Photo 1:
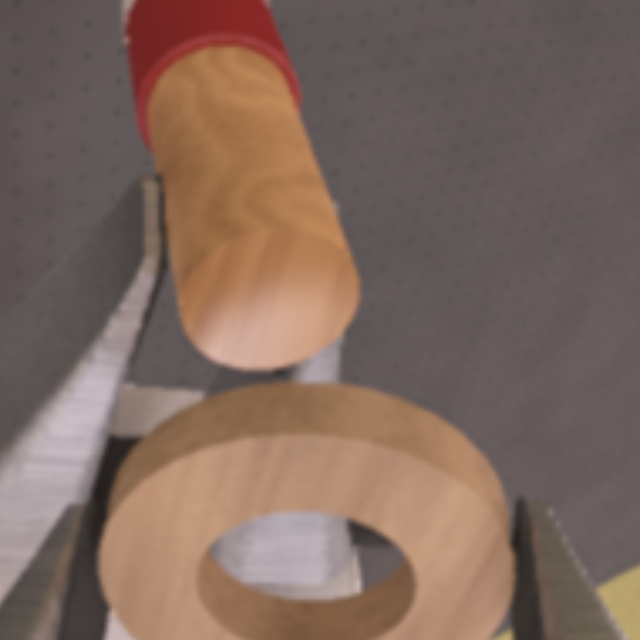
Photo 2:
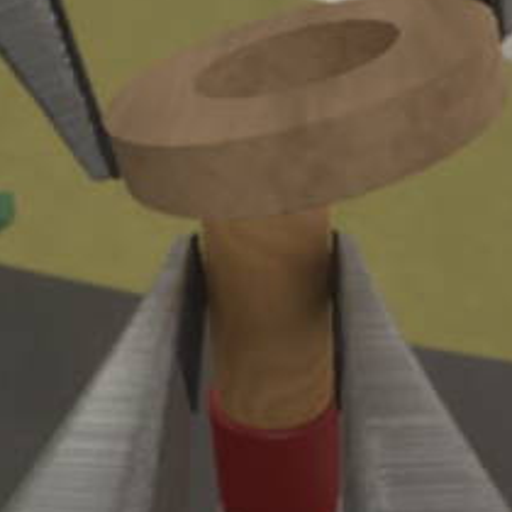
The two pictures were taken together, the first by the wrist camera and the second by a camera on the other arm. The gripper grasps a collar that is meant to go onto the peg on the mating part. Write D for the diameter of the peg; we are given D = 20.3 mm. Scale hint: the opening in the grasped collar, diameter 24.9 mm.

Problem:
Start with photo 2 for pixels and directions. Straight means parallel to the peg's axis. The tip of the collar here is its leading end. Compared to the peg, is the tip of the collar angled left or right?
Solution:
Right.
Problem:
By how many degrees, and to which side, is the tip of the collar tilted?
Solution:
14° to the right
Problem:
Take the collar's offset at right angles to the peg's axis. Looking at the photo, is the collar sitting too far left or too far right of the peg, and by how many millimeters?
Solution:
Too far right, 7 mm
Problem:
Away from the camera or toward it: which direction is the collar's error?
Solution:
Toward the camera.
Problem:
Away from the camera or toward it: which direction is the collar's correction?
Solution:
Away from the camera.
